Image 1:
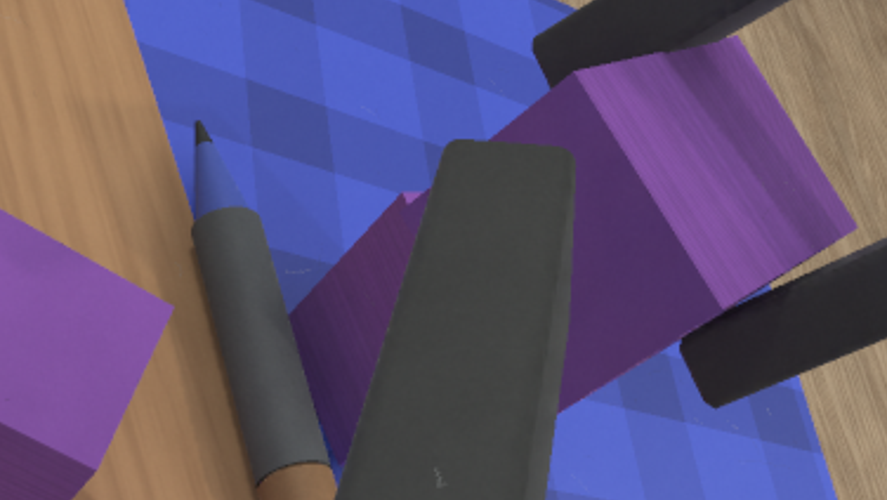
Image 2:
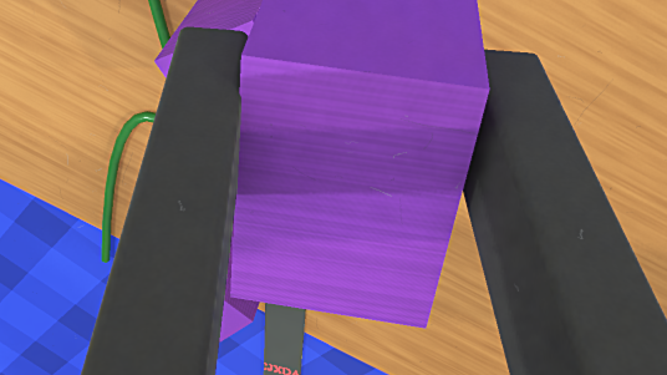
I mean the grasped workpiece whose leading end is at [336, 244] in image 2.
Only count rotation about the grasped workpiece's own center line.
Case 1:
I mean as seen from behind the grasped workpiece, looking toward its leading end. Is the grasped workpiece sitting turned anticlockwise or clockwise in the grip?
clockwise
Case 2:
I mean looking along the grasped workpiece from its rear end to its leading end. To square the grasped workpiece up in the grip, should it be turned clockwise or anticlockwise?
anticlockwise
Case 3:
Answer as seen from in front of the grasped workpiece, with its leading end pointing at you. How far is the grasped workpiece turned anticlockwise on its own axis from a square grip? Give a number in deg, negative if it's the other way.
7
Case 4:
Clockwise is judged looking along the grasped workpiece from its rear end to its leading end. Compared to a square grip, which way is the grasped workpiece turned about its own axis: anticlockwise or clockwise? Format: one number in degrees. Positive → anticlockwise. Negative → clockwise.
-7
